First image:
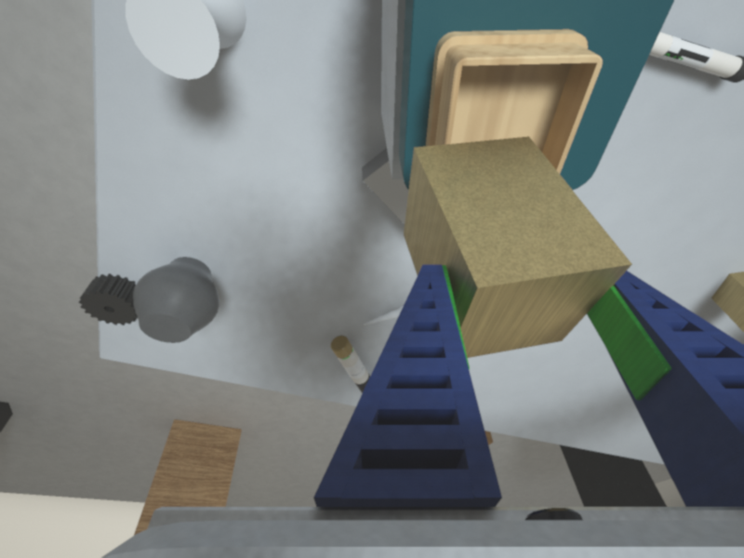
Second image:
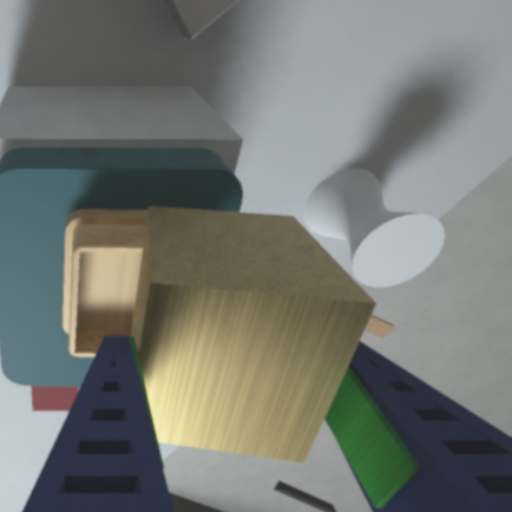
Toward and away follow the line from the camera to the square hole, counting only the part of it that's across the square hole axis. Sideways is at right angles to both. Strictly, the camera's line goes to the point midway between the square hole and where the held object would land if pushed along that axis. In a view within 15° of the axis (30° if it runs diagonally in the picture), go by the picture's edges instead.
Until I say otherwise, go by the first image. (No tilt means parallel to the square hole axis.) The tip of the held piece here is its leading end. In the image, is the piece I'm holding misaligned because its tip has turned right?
No
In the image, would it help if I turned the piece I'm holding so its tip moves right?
Yes
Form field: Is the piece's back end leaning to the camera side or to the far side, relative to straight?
The back end leans 11° to the far side.
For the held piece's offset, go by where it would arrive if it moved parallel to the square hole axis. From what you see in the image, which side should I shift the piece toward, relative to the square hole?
The right
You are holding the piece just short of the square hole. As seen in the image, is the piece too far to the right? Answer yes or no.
No
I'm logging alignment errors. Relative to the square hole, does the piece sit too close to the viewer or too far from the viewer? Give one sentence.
It sits too far from the viewer.
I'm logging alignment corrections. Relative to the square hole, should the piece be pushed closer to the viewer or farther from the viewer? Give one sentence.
It should be pushed closer to the viewer.
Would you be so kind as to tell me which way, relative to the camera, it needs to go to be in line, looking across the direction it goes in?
Toward the camera
